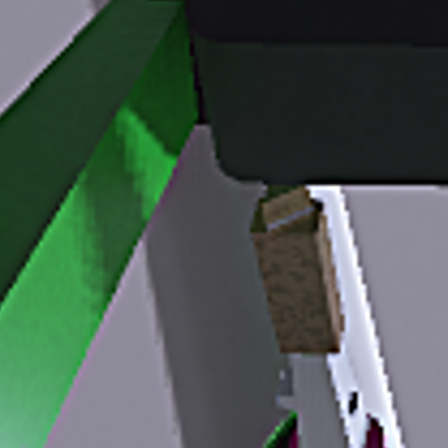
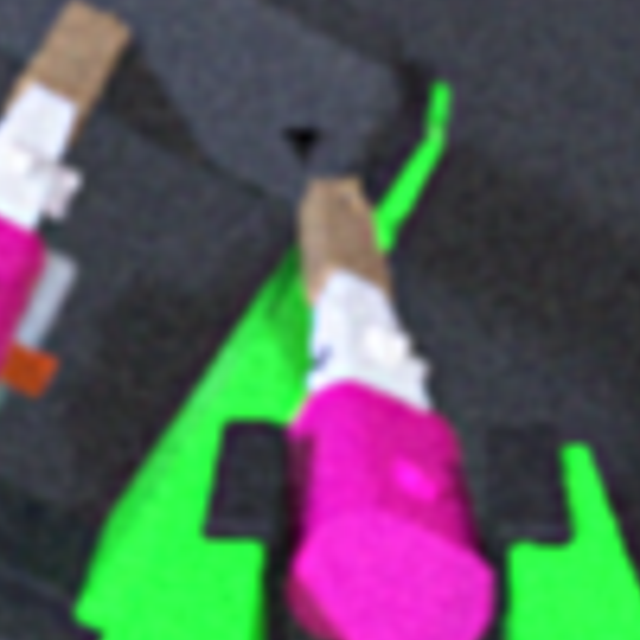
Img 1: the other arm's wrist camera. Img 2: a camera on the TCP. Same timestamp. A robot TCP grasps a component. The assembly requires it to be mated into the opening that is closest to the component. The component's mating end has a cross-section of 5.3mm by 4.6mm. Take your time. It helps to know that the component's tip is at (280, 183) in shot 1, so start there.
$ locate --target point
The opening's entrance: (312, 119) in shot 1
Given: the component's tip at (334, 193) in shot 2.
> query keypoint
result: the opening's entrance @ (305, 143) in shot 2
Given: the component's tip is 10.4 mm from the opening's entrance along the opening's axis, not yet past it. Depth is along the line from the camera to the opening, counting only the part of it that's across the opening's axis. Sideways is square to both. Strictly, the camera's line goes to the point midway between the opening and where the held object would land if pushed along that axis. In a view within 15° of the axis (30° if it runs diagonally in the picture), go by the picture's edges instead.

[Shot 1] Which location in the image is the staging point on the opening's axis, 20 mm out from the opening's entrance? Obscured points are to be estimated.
(330, 240)

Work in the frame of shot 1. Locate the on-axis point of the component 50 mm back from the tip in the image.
(323, 386)

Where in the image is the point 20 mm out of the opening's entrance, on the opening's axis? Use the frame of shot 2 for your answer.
(293, 207)

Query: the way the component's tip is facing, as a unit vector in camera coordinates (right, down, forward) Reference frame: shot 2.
[-0.10, -0.24, 0.97]

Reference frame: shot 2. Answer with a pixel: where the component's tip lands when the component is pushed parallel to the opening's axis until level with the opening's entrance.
(338, 160)

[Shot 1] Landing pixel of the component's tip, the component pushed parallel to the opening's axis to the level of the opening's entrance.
(269, 119)

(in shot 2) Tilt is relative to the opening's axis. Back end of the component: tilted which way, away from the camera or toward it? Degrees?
Toward the camera, 7°

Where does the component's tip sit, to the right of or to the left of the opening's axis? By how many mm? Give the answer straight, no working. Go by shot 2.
right, 4 mm

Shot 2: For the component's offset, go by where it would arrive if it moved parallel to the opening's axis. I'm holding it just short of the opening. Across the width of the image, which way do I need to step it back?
To the left.

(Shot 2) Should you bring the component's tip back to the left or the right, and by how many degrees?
The right, 4°

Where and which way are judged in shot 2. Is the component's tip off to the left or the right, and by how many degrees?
The left, 4°

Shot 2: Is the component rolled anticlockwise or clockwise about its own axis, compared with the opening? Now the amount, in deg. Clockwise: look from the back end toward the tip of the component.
0°

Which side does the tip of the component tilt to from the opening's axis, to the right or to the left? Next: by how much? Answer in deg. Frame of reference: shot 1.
left, 1°
